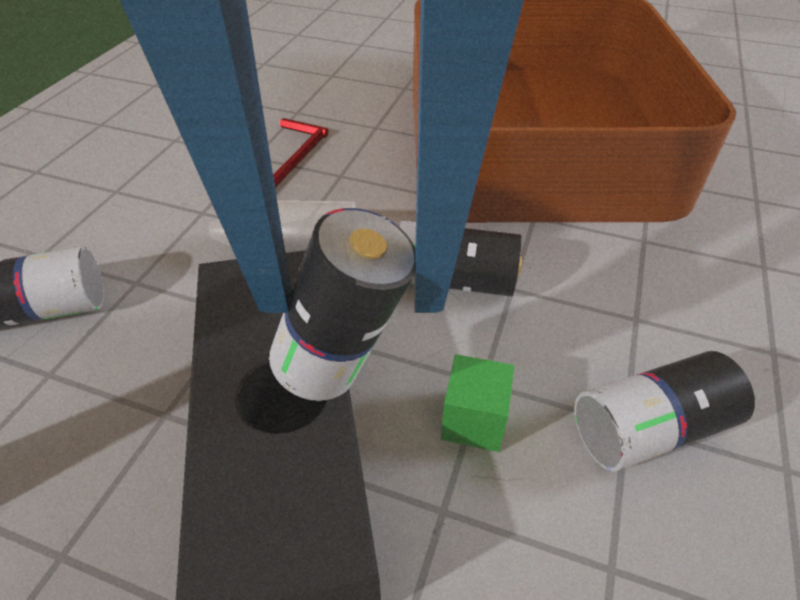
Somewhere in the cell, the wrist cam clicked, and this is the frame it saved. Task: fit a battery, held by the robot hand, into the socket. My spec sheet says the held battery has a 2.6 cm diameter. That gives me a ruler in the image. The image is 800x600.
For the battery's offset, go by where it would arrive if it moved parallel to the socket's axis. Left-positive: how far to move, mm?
10.7 mm

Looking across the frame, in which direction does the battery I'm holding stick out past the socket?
To the right.

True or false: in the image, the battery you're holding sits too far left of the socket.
False

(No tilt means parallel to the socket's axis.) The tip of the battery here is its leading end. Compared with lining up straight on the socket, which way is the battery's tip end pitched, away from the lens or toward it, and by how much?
Away from the lens, 8°

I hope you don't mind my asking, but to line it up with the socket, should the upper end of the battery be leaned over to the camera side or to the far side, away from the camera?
Far side

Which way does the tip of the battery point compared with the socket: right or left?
Left
